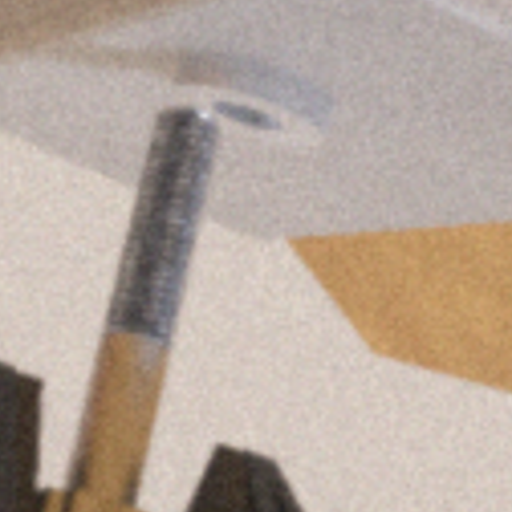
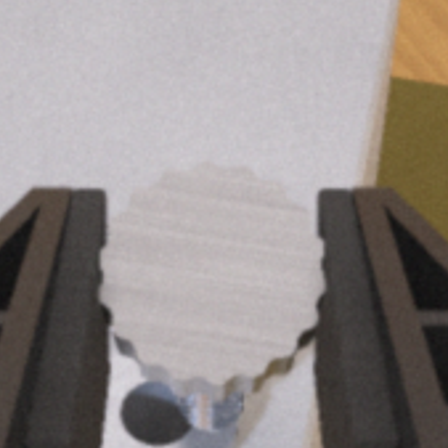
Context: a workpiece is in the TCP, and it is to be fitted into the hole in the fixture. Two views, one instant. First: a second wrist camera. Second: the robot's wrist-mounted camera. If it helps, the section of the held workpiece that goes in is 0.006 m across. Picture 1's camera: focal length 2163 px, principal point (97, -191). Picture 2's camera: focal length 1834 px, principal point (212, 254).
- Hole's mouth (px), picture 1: (247, 116)
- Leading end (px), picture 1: (188, 123)
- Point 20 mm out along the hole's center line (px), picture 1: (176, 343)
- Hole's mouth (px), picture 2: (157, 412)
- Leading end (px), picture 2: (212, 397)
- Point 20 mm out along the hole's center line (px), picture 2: (153, 284)
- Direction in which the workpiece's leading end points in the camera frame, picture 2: [0.00, 0.26, 0.96]
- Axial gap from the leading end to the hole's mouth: 0.0023 m
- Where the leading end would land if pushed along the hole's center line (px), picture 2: (211, 410)
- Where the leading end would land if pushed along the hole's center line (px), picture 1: (197, 97)
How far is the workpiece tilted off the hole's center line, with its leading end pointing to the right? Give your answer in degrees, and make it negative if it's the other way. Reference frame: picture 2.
+1
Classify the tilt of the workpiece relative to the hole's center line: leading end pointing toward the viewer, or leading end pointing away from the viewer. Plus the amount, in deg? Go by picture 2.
19 degrees away
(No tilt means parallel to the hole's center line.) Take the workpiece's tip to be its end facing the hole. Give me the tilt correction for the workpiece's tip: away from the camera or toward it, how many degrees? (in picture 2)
Toward the camera, 19°
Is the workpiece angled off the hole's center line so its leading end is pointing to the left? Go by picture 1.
Yes
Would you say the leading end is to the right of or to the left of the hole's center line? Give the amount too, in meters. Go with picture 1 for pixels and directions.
0.0045 m left
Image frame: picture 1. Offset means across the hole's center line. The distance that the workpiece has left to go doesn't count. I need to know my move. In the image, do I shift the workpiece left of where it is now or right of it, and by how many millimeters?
Right of it, 4.5 mm
